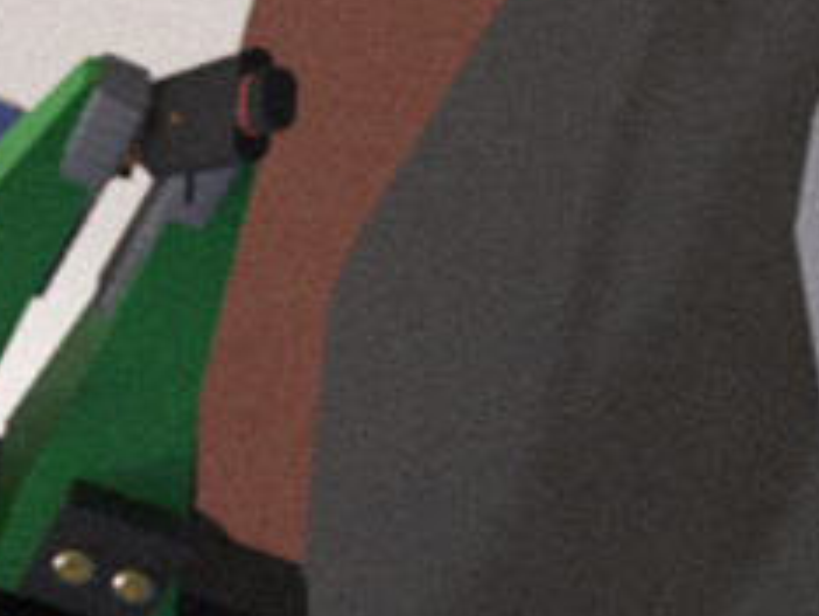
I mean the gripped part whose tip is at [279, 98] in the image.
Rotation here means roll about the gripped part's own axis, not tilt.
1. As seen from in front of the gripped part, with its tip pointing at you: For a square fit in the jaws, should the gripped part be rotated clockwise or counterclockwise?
Clockwise

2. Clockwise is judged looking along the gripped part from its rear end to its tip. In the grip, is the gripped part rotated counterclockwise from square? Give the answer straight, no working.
No

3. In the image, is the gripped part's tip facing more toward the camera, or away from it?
Toward

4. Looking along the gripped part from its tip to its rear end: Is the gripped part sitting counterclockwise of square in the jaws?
Yes
